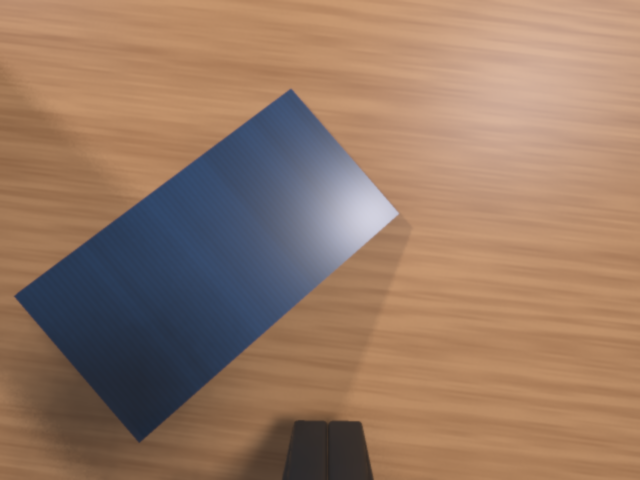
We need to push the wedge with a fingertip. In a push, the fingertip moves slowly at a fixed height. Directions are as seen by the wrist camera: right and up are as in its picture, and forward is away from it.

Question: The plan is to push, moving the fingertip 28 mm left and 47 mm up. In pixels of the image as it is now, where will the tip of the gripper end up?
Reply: (237, 296)

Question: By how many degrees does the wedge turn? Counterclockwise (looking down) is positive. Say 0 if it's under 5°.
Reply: 12
